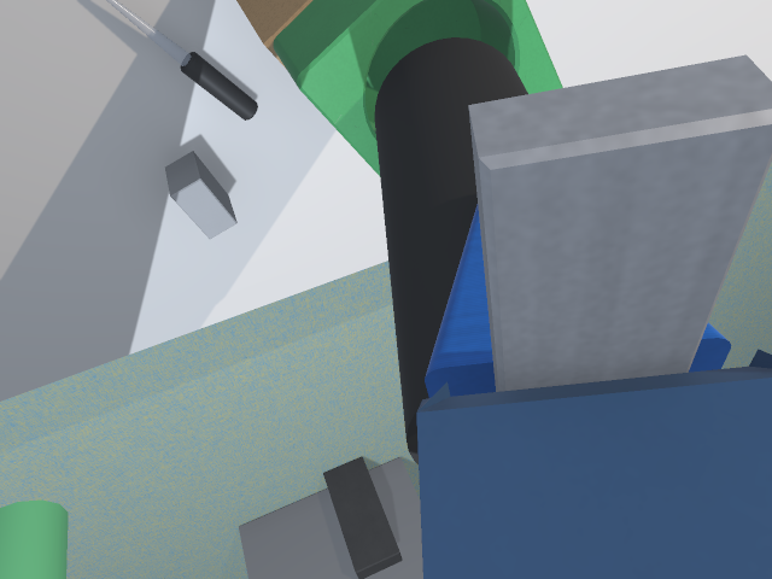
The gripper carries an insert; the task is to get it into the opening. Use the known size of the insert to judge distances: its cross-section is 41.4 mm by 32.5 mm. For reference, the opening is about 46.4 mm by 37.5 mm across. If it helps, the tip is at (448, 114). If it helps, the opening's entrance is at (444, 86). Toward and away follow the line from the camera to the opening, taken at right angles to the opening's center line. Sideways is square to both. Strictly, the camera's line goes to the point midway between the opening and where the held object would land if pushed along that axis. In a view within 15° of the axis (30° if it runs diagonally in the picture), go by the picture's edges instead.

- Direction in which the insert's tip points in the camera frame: [-0.06, -0.71, 0.70]
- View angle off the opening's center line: 36°
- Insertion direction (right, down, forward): [-0.36, -0.65, 0.67]
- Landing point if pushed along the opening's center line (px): (438, 104)

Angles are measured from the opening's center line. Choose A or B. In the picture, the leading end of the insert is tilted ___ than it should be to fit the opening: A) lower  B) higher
B

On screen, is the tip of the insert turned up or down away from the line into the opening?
up

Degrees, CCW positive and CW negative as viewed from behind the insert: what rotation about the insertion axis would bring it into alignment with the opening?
23°

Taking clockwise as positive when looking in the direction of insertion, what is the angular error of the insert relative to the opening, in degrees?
23°

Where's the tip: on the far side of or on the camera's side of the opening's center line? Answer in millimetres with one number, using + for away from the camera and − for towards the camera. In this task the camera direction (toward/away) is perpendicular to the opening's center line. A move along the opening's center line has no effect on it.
2.7

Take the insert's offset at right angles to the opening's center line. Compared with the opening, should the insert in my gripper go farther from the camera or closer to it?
It should go closer to the camera.

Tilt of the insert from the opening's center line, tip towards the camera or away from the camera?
Away

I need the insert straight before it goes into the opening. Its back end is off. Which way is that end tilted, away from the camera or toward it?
Toward the camera.
